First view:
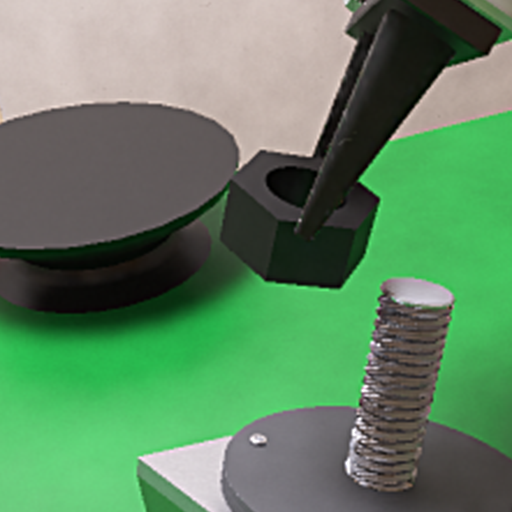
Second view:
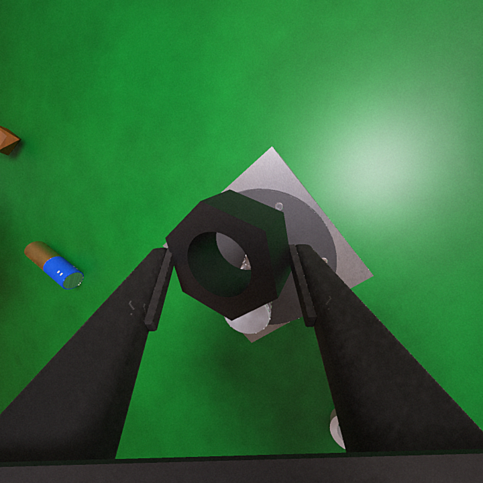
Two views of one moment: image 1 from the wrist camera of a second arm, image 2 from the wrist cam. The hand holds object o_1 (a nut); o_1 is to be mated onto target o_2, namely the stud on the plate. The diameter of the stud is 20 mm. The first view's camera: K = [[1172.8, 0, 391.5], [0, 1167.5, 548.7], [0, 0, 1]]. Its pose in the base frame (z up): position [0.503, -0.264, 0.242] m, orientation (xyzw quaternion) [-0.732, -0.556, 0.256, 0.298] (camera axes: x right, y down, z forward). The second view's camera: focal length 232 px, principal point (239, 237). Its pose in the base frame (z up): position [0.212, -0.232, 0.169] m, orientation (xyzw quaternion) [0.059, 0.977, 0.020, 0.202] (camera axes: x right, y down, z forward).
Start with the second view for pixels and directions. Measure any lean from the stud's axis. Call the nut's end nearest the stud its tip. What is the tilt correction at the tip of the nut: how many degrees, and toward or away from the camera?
7° away from the camera

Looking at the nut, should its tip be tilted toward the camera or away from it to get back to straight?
away

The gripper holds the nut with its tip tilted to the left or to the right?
The tip is tilted to the right.

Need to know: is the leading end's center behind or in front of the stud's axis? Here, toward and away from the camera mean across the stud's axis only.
in front

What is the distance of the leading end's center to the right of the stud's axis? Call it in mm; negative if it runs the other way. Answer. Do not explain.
-10.3

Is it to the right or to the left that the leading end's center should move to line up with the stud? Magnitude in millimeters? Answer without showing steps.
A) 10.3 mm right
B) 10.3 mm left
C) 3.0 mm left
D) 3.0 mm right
A
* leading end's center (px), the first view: (293, 249)
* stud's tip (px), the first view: (418, 290)
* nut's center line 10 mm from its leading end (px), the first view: (301, 214)
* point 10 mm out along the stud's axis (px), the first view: (426, 252)
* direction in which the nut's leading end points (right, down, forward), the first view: [-0.26, 0.69, 0.68]
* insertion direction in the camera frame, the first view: [-0.19, 0.84, 0.51]
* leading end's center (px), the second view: (242, 243)
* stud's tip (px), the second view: (245, 315)
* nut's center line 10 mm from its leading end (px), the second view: (228, 255)
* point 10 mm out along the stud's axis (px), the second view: (241, 332)
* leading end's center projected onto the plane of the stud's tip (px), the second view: (244, 238)
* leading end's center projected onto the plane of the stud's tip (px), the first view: (290, 269)

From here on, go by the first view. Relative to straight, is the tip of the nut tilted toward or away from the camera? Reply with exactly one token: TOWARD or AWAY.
AWAY
